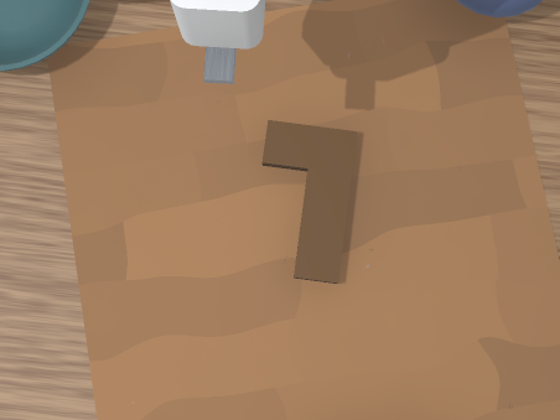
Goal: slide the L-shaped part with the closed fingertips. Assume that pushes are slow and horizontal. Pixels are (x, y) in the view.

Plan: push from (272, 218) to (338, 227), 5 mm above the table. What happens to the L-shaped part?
It slides, and turns counterclockwise by about 35° (seen from above).

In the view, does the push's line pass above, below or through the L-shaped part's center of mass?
Below it

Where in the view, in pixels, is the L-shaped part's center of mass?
(316, 190)

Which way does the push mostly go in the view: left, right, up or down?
right
